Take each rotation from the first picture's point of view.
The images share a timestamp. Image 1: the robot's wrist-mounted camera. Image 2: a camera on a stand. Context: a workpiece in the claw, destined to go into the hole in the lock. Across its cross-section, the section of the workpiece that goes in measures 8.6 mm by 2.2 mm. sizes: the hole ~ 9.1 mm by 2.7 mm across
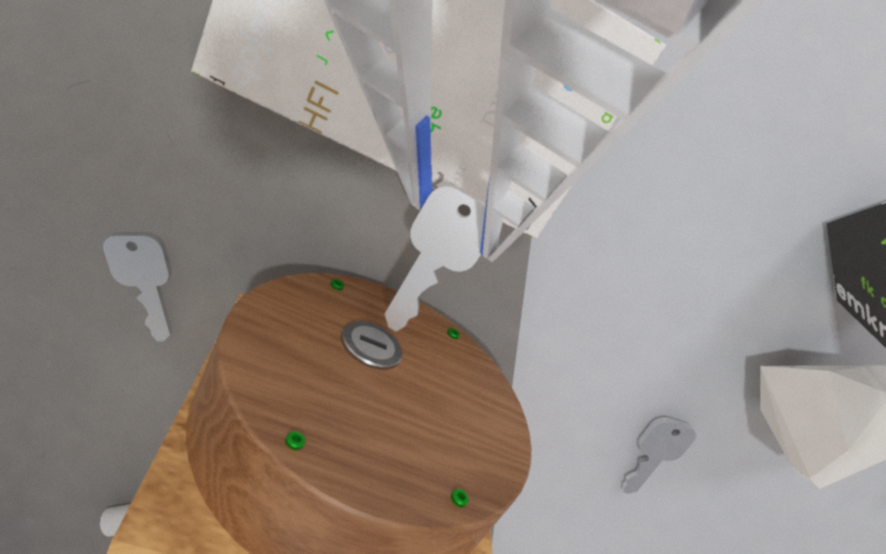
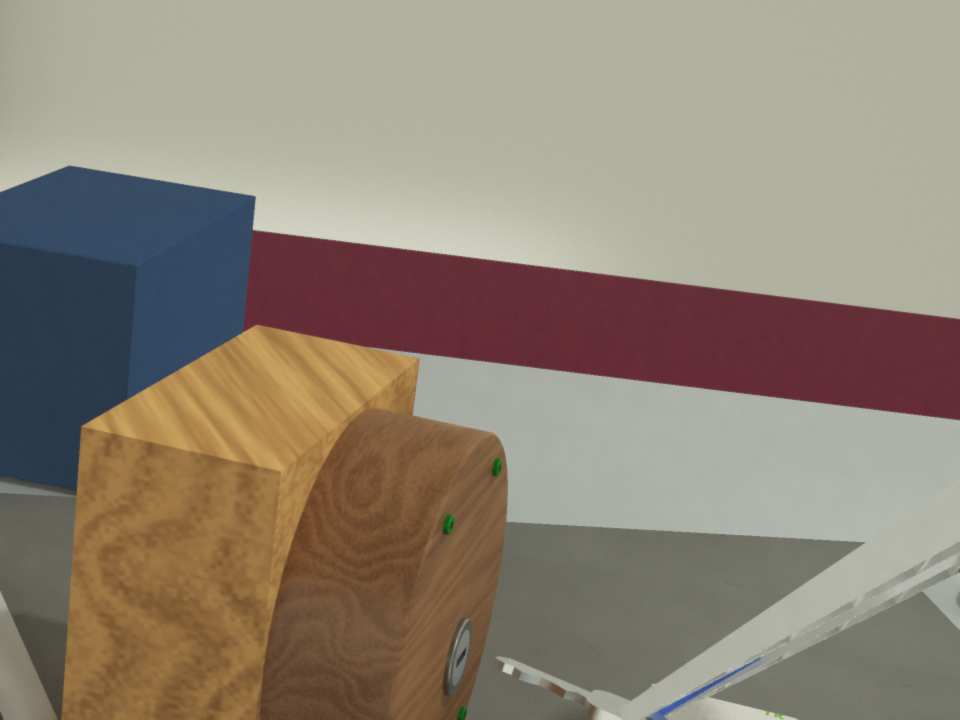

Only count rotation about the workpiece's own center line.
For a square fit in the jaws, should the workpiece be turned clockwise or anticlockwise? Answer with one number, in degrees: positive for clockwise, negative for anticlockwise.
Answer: 17

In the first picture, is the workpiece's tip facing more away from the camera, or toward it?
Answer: away
